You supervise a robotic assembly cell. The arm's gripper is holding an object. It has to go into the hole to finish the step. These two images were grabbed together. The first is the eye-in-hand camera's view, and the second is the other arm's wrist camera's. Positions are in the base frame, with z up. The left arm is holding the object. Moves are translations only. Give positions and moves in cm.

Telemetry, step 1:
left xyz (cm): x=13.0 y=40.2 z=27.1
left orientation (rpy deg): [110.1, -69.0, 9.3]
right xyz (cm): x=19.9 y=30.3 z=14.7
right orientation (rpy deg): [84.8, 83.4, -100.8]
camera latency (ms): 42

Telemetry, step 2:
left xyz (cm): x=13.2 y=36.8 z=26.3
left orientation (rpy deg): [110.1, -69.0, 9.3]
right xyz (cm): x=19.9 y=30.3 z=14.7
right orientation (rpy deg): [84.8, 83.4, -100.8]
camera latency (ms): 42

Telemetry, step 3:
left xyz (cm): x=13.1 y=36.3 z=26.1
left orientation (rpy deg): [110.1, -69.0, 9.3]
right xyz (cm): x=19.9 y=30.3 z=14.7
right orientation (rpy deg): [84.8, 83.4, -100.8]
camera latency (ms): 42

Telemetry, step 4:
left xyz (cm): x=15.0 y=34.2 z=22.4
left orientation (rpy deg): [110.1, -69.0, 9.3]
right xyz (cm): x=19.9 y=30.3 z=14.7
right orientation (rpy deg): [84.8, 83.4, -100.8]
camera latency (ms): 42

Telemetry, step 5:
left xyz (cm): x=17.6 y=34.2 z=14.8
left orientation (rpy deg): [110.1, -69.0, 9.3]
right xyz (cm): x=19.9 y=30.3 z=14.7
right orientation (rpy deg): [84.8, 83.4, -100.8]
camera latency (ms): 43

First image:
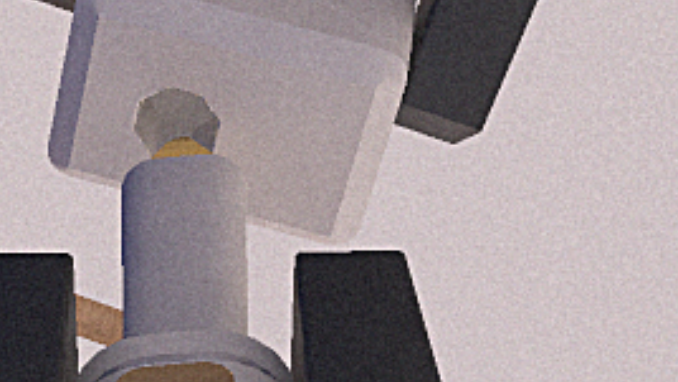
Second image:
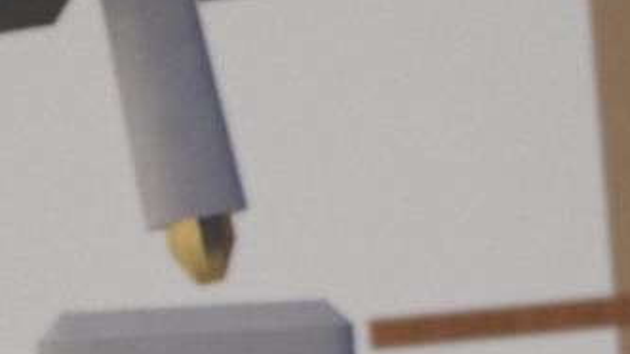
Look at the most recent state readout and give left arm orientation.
[110.1, -69.0, 9.3]

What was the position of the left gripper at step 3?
x=13.1 y=36.3 z=26.1

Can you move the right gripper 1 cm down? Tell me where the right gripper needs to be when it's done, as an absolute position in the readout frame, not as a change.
x=19.9 y=30.3 z=13.7
